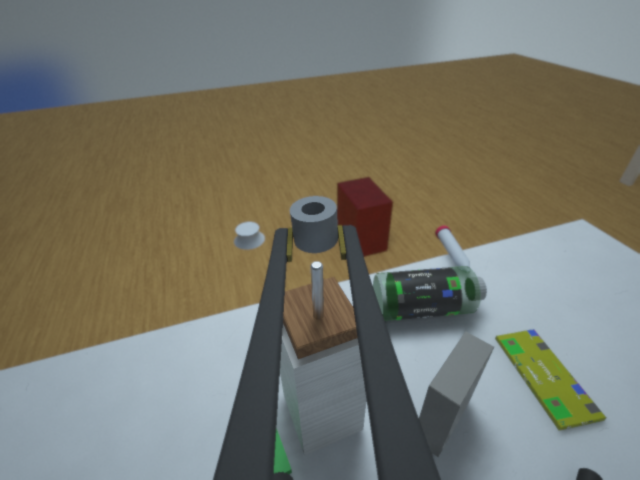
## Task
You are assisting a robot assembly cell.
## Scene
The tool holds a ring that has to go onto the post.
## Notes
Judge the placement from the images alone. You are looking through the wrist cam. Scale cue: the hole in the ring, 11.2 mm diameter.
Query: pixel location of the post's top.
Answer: (316, 264)
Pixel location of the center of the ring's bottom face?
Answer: (316, 239)
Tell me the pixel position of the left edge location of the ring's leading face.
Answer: (294, 241)
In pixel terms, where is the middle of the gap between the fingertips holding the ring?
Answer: (315, 229)
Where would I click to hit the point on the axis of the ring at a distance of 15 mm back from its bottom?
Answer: (313, 214)
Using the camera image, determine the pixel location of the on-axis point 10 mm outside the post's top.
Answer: (316, 250)
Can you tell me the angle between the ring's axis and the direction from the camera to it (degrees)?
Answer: 52 degrees
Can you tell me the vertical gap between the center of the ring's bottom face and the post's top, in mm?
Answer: 22 mm
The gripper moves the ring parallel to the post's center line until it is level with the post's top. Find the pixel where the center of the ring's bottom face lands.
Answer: (317, 271)
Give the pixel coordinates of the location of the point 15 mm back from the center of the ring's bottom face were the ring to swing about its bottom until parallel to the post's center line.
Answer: (315, 214)
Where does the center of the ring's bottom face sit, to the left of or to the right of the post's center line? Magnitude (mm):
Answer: 0 mm
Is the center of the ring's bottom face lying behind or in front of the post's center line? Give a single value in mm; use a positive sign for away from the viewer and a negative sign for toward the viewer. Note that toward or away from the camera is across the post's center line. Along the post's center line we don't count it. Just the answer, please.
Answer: -5
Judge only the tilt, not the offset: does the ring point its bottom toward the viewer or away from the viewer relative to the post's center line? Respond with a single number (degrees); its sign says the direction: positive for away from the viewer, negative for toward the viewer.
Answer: 0
